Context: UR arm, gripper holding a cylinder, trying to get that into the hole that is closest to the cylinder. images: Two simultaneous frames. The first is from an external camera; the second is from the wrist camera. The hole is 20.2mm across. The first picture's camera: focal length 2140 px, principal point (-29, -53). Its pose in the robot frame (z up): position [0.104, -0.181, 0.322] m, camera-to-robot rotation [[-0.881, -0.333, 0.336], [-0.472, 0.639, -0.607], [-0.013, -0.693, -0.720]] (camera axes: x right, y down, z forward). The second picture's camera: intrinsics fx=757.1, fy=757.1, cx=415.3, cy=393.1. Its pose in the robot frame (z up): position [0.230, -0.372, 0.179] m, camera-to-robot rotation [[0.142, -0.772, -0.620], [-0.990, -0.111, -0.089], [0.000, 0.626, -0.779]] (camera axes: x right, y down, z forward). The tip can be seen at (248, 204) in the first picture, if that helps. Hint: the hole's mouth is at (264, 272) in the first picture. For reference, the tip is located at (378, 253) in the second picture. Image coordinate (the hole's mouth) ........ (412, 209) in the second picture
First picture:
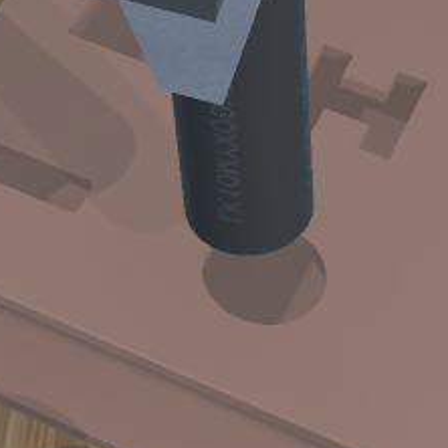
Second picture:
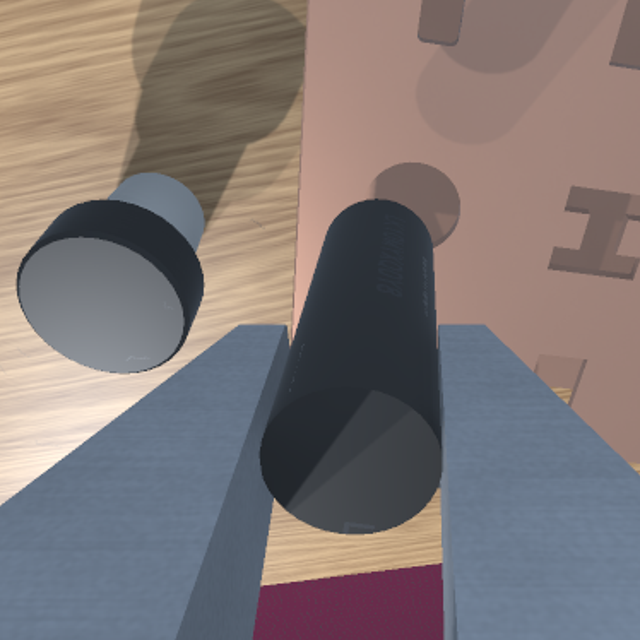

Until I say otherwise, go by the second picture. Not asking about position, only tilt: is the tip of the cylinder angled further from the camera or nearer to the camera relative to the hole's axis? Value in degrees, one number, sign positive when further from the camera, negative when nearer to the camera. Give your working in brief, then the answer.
If it were straight, the cylinder would be seen about 28° from end-on
It's seen about 21° from end-on
Its back end leans 28 - 21 = 7° nearer to the camera, so its tip points further from the camera
=> 7
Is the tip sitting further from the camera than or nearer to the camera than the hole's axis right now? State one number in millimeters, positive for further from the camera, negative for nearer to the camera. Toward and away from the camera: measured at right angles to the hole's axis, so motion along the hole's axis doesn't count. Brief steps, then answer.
The second picture: tip at (378, 253), hole at (412, 209)
The first picture: tip at (248, 204), hole at (264, 272)
Let g be the gap along the axis, d the offset away from the second picture's camera, and s the offset to the right in the second picture
s ≈ -6.1 mm
In the second picture it looks 7.7 mm out along the axis: 0.42 g + 0.9 d + 0.04 s = 7.7
In the first picture it looks 9.9 mm out along the axis: 0.59 g - 0.15 d + 0.8 s = 9.9
Solving: g = 24.4 mm, d = -2.6 mm
=> -2.6
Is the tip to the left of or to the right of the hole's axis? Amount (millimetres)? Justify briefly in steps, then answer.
Tip at (378, 253), hole at (412, 209)
Gap along the axis ≈ 24.4 mm
Pushed straight in, it lands at (383, 195)
Its miss has a component of 29.5 px to the left
Scale that way ≈ 4.85 px/mm
Offset = 29.5 / 4.85 = 6.1 mm
=> 6.1 mm left
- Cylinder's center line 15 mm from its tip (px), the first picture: (243, 140)
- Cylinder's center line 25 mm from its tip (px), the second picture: (370, 312)
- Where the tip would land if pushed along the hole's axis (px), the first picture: (236, 296)
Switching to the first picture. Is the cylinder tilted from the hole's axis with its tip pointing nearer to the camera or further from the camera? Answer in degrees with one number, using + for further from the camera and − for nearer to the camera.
-1
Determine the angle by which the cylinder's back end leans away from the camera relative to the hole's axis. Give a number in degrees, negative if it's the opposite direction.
1
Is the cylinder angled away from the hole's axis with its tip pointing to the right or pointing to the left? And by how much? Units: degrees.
8° right
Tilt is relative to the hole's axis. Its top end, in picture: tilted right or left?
left
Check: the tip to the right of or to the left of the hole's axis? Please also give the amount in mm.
3.8 mm left
